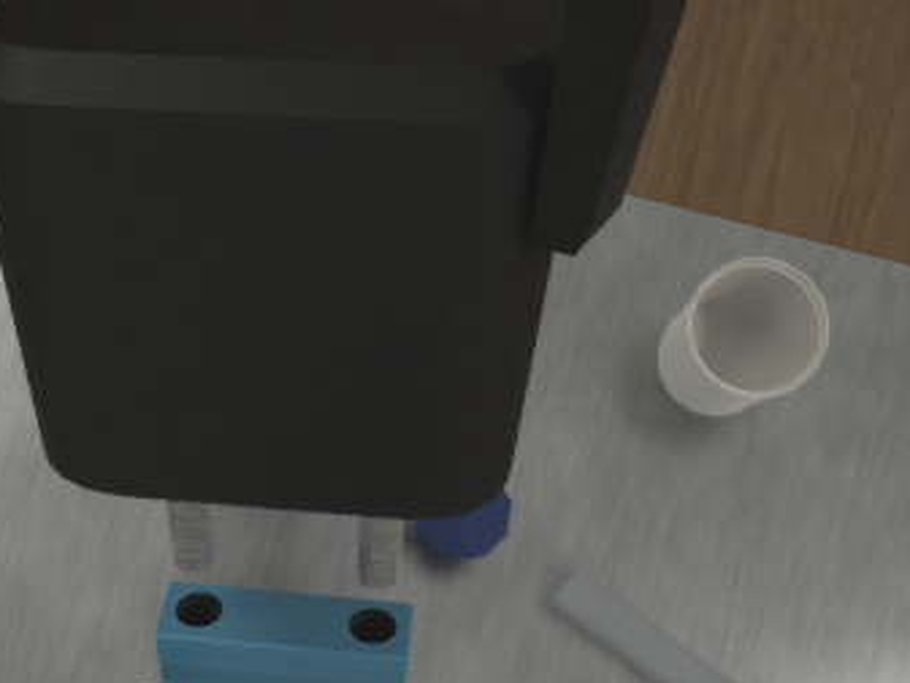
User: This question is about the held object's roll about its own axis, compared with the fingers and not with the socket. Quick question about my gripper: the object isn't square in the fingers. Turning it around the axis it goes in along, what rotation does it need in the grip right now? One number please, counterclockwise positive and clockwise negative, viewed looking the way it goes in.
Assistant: -27°
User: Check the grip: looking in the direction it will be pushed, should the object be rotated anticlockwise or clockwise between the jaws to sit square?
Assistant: It should be rotated clockwise between the jaws.
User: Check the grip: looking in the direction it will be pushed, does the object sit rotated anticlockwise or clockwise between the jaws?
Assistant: It sits rotated anticlockwise between the jaws.
